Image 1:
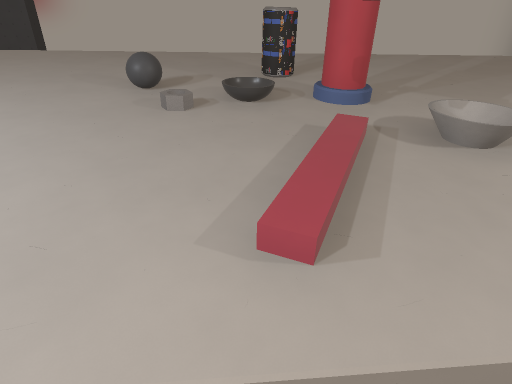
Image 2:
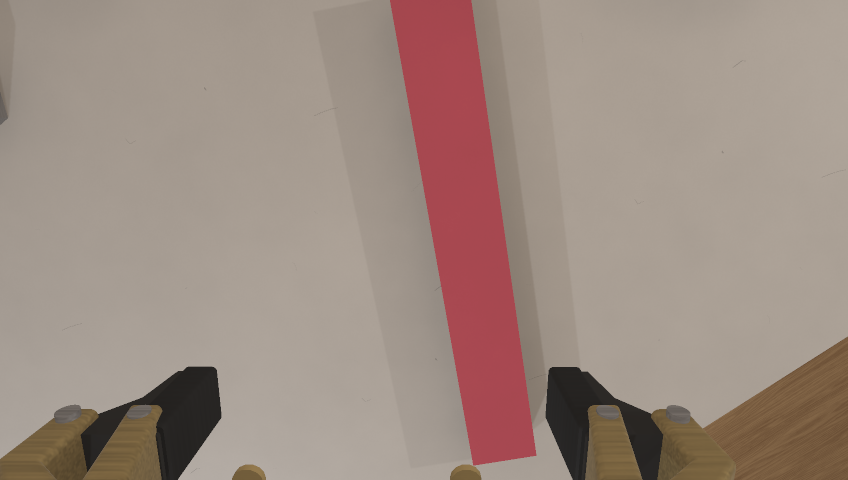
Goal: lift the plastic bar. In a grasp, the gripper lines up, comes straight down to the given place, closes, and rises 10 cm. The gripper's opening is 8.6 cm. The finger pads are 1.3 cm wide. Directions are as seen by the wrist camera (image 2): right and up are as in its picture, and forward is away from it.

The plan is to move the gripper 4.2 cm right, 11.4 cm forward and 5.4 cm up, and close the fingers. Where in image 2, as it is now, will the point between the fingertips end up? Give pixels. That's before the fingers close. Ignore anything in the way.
[484, 214]

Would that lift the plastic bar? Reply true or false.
true

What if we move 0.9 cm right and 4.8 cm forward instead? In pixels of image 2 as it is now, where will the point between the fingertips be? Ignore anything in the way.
[418, 350]

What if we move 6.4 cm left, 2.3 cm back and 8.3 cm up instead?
[77, 42]

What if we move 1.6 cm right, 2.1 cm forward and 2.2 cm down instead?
[440, 440]

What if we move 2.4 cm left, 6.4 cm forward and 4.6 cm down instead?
[338, 455]

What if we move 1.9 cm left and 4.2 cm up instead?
[310, 234]

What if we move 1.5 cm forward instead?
[387, 376]

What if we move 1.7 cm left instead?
[320, 392]
